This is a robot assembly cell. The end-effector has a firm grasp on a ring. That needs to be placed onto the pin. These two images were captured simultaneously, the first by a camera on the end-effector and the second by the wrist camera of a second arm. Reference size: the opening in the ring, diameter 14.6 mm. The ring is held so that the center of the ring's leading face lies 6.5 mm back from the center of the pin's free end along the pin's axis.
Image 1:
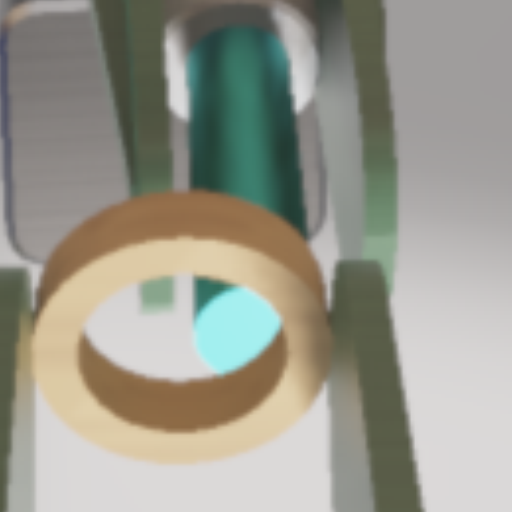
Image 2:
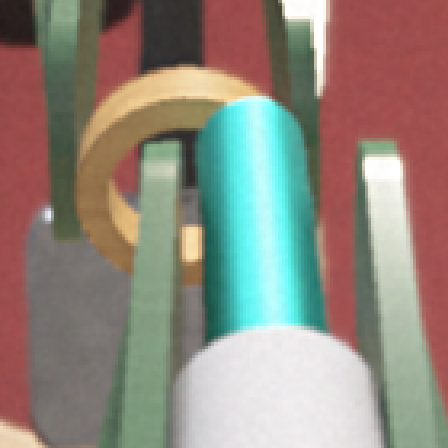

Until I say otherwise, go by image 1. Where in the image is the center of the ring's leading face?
[181, 302]
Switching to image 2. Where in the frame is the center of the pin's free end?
[250, 146]
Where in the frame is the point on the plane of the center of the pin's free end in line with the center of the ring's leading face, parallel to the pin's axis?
[187, 237]
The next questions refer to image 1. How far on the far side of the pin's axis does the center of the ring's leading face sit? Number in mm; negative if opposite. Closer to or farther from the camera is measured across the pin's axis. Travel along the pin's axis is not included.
-9.5
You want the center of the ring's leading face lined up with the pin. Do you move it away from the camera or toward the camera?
away
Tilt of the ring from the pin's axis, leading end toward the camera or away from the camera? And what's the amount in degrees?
0.0°
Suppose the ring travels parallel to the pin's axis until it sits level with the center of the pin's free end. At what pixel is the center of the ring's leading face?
[179, 241]
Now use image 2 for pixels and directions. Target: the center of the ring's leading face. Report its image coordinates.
[186, 195]
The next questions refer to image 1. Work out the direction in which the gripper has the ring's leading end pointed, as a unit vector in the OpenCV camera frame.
[-0.04, -0.48, 0.88]
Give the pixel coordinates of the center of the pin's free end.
[256, 334]
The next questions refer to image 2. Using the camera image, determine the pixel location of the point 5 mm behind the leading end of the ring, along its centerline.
[185, 164]
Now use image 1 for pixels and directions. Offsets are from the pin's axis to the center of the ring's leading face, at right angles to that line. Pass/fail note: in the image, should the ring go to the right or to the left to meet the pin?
To the right
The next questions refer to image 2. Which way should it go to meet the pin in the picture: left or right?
Right
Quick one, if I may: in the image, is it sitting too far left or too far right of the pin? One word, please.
left
